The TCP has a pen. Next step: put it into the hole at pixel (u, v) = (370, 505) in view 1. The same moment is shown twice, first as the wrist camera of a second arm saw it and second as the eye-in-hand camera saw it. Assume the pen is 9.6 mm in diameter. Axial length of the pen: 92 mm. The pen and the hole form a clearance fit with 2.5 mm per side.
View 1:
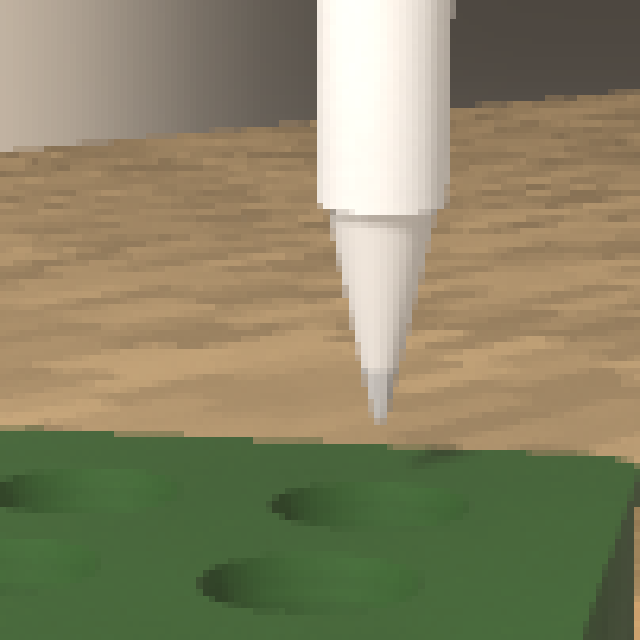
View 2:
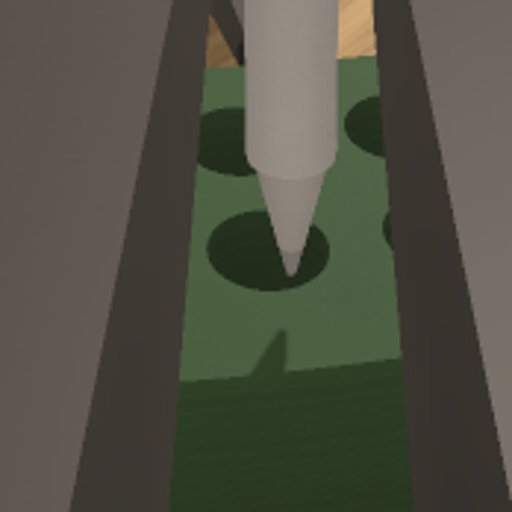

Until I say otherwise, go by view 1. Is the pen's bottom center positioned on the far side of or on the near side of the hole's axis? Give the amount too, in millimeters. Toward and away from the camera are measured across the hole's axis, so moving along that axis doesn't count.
far side, 8.9 mm

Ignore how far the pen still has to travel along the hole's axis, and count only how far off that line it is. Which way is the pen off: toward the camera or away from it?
Away from the camera, 8.9 mm.

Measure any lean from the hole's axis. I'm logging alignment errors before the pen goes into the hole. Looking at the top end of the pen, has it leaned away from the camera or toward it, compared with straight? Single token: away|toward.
toward

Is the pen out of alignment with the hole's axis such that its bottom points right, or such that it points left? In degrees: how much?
0°

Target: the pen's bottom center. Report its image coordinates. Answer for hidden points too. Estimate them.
(380, 419)

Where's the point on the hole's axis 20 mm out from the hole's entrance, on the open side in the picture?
(372, 227)

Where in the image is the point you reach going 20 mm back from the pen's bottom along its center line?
(382, 155)

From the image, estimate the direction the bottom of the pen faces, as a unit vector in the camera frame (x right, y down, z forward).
[-0.02, 0.93, 0.36]

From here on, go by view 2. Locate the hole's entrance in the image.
(268, 249)

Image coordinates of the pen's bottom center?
(291, 273)

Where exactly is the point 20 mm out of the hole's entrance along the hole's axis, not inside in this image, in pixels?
(274, 122)

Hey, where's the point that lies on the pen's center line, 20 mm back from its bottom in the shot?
(291, 129)

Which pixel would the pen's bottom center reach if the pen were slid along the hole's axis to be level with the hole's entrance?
(289, 299)

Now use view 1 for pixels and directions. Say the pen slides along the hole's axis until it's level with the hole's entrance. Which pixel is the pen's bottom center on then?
(379, 477)

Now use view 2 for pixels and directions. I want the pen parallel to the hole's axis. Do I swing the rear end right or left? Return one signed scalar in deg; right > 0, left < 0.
2

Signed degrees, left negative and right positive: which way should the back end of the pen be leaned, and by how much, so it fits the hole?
+2°
